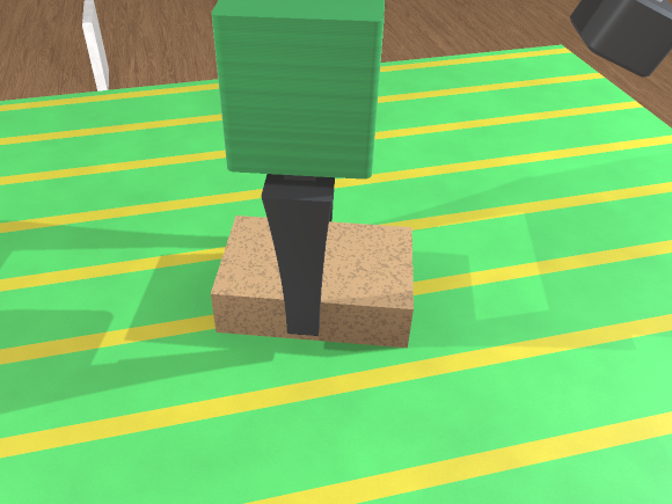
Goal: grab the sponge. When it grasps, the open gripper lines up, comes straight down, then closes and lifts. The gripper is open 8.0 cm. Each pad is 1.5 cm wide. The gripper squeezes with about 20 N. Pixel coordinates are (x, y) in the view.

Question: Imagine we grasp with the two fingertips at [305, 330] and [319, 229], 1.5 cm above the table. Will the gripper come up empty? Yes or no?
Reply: No
